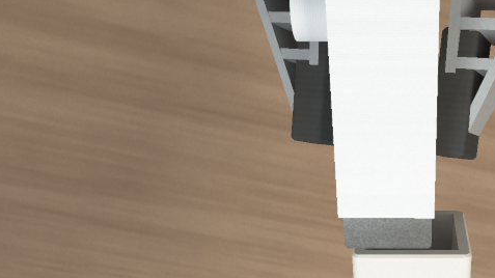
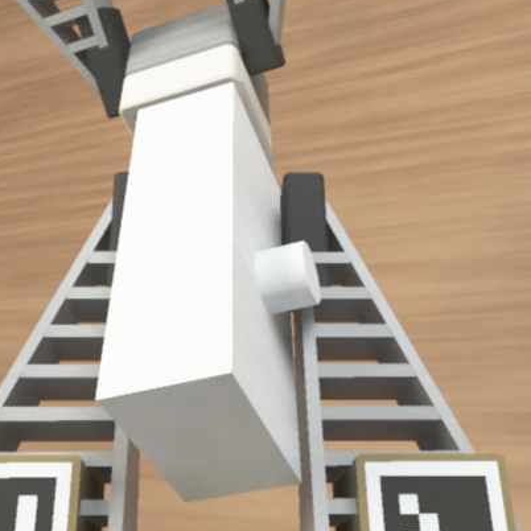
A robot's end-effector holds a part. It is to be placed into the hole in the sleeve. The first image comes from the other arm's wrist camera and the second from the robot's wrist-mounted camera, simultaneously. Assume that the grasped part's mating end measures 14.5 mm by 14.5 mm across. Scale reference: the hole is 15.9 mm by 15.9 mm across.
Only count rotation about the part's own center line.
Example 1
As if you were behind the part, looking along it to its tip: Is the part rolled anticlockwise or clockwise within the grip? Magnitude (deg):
anticlockwise, 21°
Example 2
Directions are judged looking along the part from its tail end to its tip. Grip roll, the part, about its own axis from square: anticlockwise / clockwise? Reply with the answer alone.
anticlockwise
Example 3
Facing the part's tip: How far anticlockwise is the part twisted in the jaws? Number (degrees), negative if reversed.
-21
